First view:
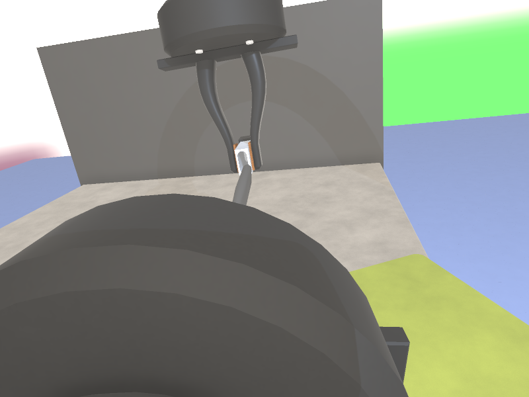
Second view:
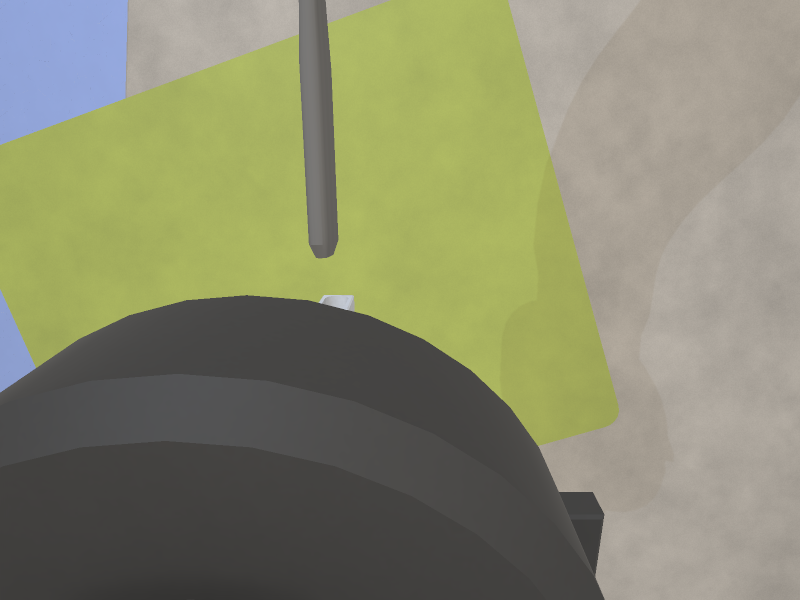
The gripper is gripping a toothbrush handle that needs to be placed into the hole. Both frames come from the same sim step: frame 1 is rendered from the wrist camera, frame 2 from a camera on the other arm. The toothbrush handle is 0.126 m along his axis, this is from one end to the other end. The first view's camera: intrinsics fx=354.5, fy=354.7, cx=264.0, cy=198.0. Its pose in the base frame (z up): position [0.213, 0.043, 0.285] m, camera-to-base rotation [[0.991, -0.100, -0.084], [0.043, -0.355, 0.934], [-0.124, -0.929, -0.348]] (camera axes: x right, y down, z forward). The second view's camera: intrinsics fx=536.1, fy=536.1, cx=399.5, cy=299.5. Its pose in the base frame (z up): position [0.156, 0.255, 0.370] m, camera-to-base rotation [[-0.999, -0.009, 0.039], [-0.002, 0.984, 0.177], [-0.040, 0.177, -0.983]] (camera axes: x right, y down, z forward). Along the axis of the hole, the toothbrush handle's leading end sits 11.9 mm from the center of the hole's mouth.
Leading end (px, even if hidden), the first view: [247, 173]
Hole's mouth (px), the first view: [243, 162]
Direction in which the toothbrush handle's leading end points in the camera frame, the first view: [0.03, -0.32, 0.95]
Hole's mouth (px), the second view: [334, 301]
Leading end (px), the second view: [324, 256]
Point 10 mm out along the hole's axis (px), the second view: [333, 266]
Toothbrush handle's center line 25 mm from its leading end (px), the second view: [320, 165]
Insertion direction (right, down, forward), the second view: [0.00, 0.98, 0.22]
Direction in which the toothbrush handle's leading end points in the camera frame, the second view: [0.02, 0.98, 0.21]
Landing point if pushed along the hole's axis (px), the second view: [326, 297]
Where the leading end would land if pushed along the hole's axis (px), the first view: [249, 169]
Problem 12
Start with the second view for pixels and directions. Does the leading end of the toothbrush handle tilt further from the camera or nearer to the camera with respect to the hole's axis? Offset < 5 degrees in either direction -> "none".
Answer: none
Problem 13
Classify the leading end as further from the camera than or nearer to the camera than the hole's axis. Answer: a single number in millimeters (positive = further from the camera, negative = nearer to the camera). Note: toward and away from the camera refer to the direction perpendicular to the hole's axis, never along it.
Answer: 6
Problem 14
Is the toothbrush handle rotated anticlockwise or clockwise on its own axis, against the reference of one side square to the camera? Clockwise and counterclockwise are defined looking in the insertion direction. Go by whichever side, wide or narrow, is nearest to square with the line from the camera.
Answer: Clockwise
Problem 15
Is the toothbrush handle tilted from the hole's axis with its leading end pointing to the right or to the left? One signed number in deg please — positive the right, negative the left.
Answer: 0.9
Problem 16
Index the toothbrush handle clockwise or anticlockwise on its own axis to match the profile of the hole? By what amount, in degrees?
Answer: 9.3 degrees anticlockwise
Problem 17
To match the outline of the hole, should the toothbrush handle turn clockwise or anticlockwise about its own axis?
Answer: Anticlockwise
